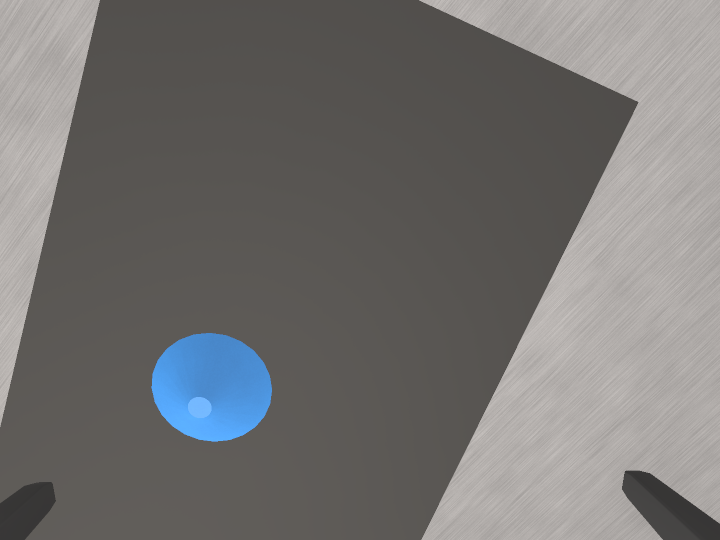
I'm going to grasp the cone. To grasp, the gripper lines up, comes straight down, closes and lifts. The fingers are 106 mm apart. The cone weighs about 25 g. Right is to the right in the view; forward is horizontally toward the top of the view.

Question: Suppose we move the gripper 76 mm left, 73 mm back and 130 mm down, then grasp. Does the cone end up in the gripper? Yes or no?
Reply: No
